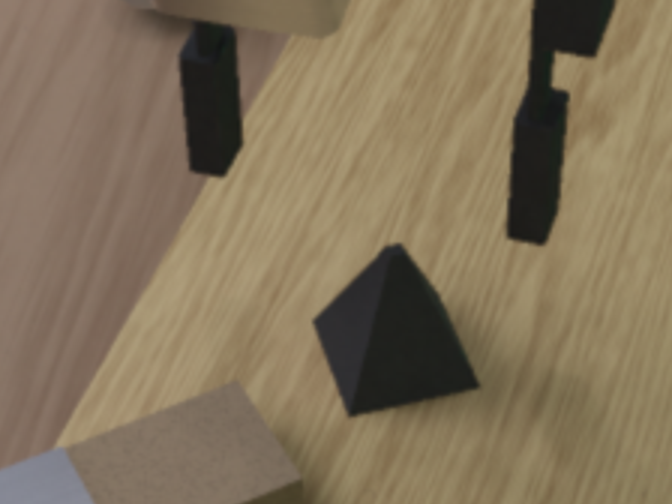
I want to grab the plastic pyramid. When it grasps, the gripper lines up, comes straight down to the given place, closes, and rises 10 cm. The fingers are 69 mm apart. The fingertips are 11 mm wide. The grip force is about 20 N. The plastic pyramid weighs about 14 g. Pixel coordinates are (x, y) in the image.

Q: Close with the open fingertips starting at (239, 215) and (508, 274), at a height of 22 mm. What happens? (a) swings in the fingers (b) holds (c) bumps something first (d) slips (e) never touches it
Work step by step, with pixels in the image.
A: Way in: clear.
The fingers overlap it by 4 mm from their tips.
They meet a corner or a slope.
That's too steep for friction to hold.
Answer: d
